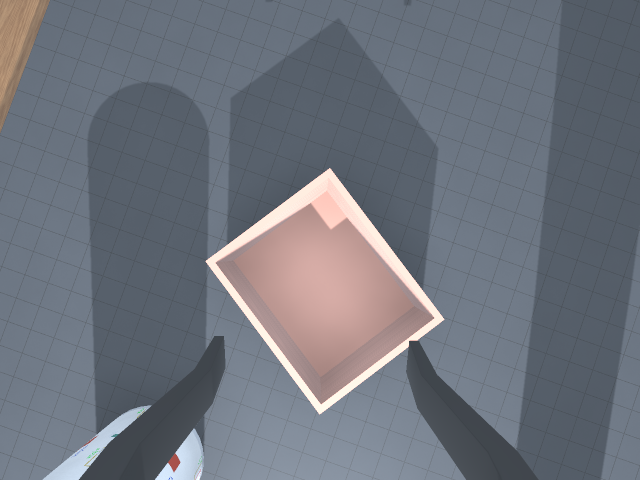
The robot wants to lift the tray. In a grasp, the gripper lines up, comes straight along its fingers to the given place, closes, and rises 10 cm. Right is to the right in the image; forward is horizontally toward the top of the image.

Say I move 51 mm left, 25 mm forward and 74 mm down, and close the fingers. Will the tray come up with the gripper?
Yes

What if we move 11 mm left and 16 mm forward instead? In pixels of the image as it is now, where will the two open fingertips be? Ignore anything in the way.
(199, 315) and (381, 320)

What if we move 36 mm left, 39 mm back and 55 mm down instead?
(182, 398) and (325, 401)

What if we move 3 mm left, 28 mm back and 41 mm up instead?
(190, 462) and (424, 468)

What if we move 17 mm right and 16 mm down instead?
(267, 344) and (435, 348)

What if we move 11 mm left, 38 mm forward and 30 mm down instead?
(216, 263) and (373, 267)

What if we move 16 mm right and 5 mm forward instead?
(262, 340) and (444, 344)

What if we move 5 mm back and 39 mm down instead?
(240, 345) and (392, 348)
